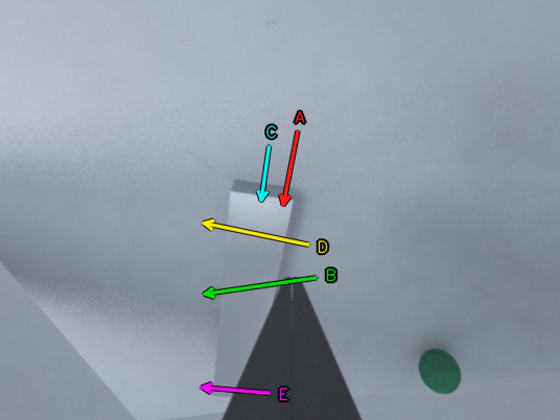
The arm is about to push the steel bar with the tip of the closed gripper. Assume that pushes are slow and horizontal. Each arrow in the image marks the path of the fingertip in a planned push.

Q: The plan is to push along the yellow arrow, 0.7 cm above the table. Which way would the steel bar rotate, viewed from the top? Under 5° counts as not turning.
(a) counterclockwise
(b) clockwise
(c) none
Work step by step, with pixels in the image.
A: The push goes from (308, 244) to (204, 223).
In the image, it goes mostly left.
The center of mass is at (245, 309).
The push's line passes above the center of mass.
Pushing left, above the center of mass, turns it counterclockwise.
Answer: a
